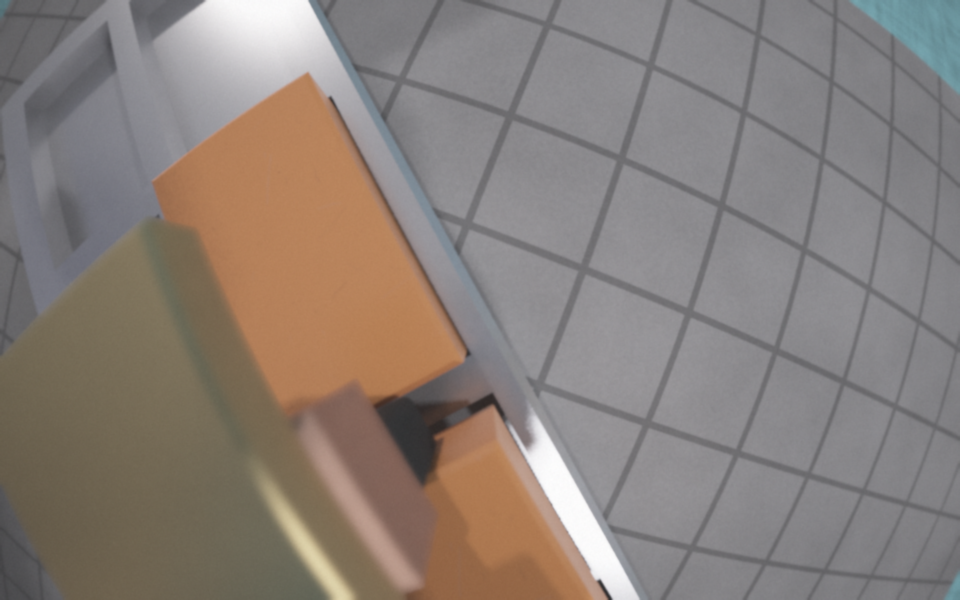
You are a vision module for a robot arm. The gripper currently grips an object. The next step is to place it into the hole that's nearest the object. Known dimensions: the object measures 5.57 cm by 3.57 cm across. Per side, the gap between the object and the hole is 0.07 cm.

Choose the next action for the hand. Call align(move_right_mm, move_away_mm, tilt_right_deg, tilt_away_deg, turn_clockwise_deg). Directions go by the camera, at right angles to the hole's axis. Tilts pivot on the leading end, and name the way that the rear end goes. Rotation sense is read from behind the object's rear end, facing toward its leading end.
align(-0.2, -0.1, 0, 0, 0)
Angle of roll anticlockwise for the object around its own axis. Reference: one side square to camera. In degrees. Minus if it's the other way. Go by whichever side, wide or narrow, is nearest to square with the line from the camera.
29
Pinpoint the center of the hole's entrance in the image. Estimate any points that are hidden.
(479, 556)
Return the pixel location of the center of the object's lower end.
(480, 567)
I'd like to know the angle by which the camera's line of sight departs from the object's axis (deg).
32 degrees
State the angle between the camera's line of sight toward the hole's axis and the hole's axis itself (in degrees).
31 degrees
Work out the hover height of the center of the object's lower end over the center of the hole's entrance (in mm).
4 mm
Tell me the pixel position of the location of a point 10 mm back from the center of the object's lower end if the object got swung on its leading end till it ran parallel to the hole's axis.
(480, 597)
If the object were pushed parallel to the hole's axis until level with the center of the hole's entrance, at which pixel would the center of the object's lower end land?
(480, 557)
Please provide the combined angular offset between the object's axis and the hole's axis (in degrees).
0 degrees
